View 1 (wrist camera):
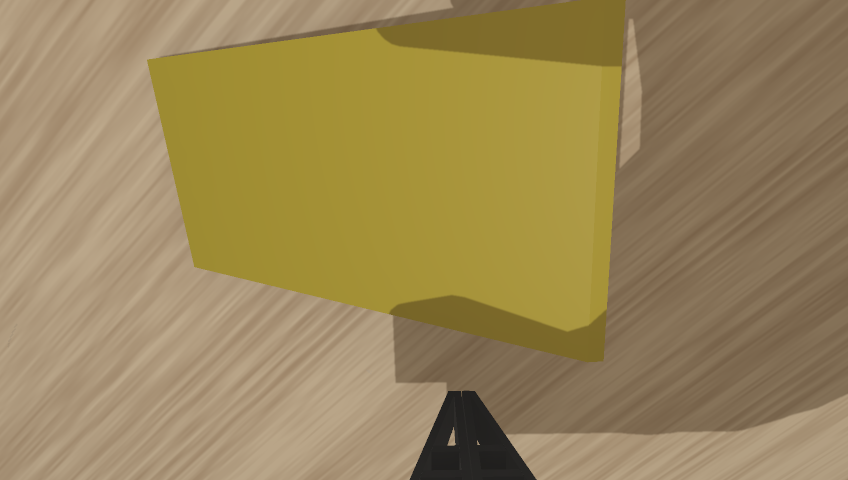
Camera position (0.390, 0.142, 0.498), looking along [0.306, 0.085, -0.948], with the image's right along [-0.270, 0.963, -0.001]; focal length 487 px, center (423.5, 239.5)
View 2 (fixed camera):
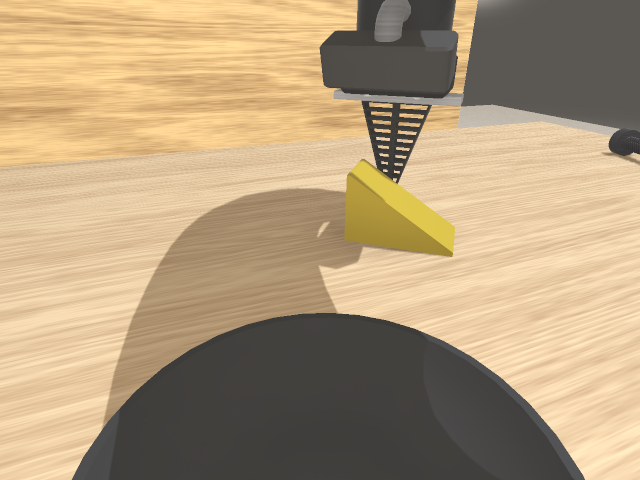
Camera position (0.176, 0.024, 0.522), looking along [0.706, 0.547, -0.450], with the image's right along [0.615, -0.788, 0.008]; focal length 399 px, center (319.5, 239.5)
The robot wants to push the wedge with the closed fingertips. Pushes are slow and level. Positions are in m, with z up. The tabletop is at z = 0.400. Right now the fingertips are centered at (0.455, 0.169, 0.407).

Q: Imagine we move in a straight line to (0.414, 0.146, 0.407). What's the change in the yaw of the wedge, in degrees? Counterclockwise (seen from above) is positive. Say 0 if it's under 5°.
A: 0

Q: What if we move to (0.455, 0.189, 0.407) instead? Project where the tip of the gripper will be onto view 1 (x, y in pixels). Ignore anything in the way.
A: (545, 426)
